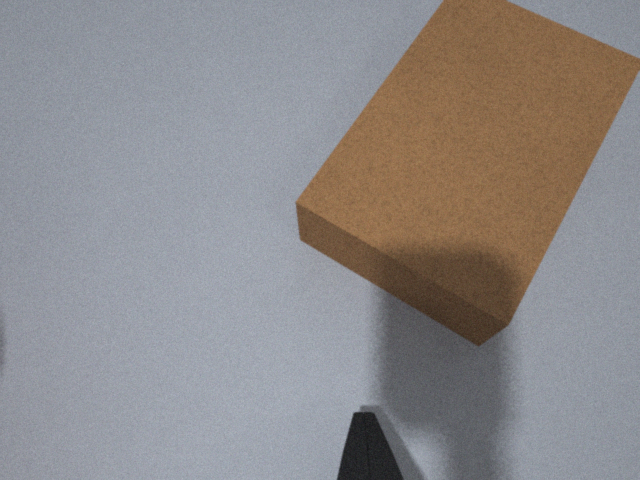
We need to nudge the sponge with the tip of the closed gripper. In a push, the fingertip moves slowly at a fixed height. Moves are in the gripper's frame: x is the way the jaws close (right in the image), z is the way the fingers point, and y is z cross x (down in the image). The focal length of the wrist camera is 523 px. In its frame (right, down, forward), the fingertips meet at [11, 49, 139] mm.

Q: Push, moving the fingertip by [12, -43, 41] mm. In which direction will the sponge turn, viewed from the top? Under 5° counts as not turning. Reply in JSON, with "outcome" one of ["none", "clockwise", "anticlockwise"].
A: {"outcome": "clockwise"}

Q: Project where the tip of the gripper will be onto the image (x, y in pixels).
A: [397, 219]

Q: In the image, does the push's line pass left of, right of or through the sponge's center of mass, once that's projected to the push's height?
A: Left of it
